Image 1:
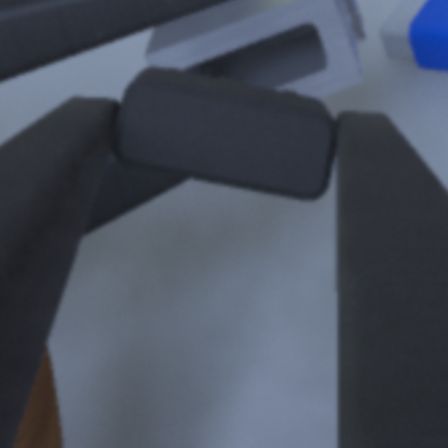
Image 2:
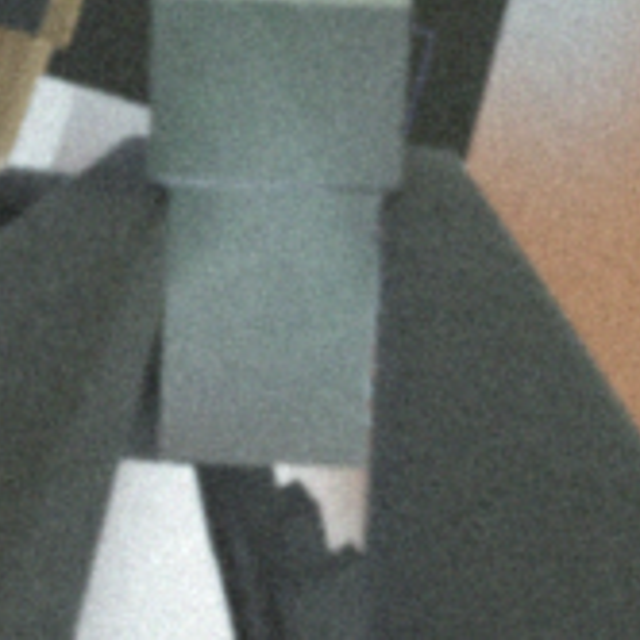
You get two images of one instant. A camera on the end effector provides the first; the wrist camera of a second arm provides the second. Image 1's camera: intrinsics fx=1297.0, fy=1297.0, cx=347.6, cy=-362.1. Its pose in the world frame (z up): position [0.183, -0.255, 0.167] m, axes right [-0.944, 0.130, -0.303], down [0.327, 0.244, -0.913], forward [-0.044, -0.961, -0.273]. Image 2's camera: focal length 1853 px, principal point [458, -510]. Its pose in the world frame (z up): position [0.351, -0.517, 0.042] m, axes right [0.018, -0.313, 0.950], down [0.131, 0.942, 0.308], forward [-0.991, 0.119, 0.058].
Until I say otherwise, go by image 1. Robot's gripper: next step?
Swing the grasped buckle's tail end 14° away from the camera, pivoting on its tip. Roll it 32° counterclockwise, as seen from its tail end. Move the grasped buckle 3 mm right and 1 mm toward the camera. Then push it straight in.
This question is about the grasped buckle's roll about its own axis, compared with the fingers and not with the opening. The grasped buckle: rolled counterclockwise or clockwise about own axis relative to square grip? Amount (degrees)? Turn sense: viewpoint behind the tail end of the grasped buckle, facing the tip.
clockwise, 8°
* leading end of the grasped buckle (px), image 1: [227, 103]
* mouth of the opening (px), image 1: [254, 69]
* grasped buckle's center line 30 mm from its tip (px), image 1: [226, 130]
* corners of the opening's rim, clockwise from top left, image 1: [176, 70], [314, 19], [331, 67], [193, 119]
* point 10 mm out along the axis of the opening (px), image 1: [252, 92]
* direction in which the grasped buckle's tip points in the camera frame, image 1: [-0.08, 0.24, 0.97]
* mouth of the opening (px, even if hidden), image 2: [279, 348]
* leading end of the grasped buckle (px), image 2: [272, 506]
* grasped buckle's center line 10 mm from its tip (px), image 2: [294, 605]
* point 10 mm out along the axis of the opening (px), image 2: [274, 460]
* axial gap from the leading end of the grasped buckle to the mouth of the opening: 12 mm
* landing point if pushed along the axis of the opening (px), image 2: [278, 374]
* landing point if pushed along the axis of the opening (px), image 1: [231, 76]
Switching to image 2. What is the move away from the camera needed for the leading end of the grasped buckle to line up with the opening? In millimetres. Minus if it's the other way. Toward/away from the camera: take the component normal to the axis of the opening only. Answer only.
4
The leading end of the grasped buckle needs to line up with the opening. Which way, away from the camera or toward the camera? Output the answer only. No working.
away
